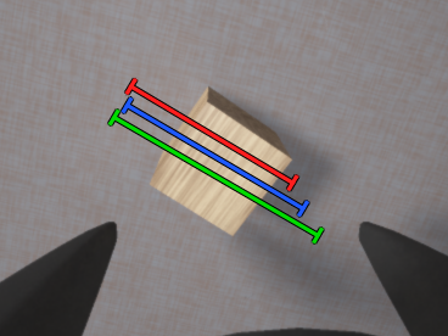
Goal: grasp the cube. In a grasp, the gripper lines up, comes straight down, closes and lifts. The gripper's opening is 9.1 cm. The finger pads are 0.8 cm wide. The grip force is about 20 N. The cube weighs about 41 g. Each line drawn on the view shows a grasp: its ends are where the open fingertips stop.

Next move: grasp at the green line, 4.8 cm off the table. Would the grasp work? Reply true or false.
false
